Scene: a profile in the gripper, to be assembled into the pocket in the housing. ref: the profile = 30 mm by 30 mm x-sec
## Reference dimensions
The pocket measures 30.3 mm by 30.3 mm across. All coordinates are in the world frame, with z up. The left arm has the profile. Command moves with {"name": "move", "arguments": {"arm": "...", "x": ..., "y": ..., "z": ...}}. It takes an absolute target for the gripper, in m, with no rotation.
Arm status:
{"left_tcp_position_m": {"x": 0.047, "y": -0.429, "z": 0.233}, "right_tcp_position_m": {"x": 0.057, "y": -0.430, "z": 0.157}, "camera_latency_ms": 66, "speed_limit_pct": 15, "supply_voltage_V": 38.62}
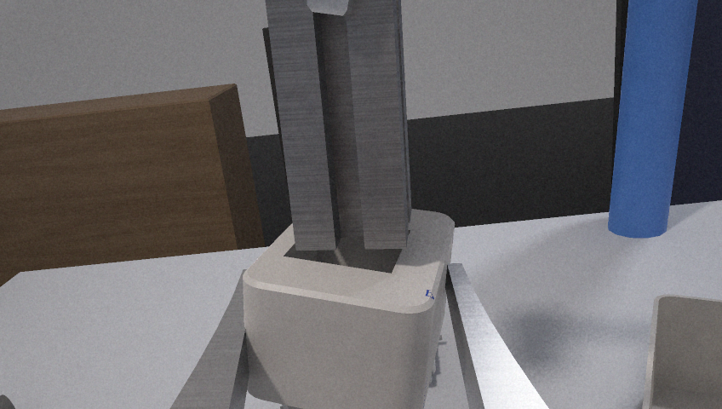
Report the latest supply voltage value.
38.62 V
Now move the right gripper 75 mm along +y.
{"name": "move", "arguments": {"arm": "right", "x": 0.057, "y": -0.355, "z": 0.157}}
